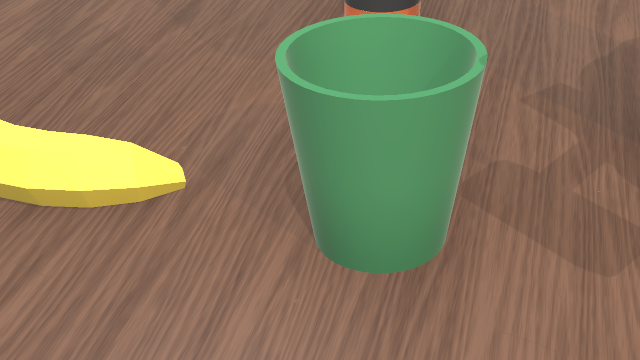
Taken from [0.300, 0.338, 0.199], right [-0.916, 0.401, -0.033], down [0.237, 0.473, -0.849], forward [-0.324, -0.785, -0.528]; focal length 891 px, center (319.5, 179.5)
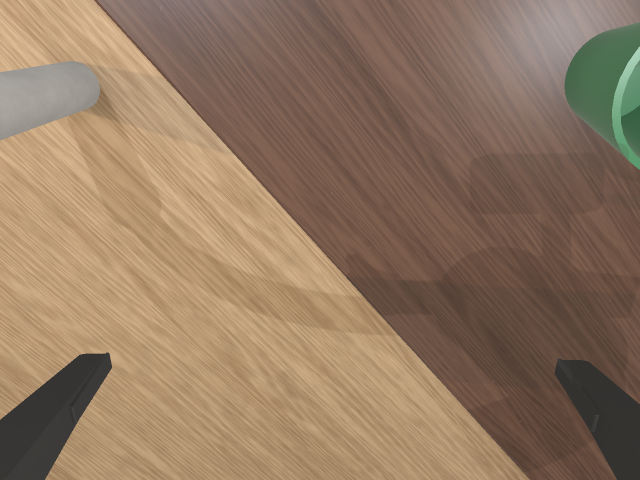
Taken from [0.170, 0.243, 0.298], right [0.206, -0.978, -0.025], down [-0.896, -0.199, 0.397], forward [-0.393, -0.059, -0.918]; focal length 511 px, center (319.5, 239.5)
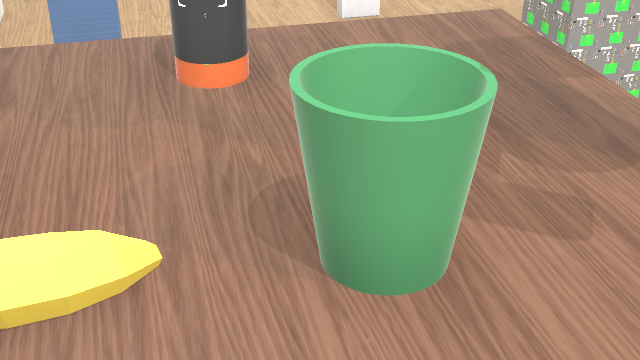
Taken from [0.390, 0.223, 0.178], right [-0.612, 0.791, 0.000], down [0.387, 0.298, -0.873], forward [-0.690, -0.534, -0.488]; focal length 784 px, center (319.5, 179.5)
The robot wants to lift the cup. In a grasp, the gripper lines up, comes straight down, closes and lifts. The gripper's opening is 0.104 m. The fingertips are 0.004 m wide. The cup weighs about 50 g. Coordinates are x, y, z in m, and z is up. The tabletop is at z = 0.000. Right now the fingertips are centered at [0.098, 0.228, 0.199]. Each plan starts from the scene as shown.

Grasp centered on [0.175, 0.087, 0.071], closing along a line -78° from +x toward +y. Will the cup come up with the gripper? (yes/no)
yes

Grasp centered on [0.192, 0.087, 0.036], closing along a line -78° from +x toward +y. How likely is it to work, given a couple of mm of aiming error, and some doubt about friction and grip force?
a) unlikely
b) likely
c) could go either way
c
